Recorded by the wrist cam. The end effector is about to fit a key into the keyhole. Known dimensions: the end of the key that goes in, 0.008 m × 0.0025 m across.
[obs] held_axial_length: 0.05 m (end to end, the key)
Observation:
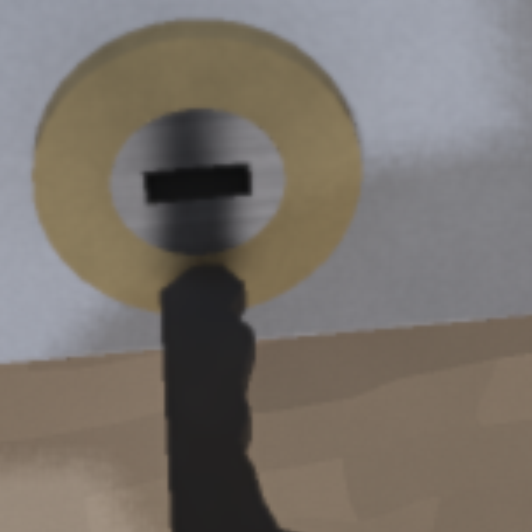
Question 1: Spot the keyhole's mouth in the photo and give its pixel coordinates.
(197, 183)
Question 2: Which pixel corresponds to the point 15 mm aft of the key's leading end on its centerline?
(218, 395)
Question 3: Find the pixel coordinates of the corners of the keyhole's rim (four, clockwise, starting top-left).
(142, 171), (250, 161), (252, 194), (145, 204)
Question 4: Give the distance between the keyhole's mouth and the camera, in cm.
14.1 cm
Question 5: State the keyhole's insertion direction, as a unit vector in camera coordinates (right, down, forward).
[-0.06, -0.48, 0.87]
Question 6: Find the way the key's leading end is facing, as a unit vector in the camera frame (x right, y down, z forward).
[-0.06, -0.48, 0.87]
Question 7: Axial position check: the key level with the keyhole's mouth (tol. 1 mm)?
yes
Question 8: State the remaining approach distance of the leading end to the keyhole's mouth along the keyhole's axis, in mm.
0.1 mm
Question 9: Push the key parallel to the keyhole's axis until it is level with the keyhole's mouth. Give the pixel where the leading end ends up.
(207, 276)
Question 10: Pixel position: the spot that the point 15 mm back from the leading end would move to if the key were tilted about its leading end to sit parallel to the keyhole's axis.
(218, 395)
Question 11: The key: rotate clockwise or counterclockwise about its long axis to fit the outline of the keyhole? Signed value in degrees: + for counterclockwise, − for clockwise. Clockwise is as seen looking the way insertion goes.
0
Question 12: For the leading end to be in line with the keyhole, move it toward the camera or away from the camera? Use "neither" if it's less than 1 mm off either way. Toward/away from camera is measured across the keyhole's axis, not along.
toward
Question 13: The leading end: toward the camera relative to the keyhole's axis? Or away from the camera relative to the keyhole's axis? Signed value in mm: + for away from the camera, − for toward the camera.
9.2
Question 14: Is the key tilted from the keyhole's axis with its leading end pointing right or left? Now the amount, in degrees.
0°
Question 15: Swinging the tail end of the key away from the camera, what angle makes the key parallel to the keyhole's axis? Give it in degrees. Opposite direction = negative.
0
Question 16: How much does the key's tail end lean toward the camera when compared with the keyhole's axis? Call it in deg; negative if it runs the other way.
0
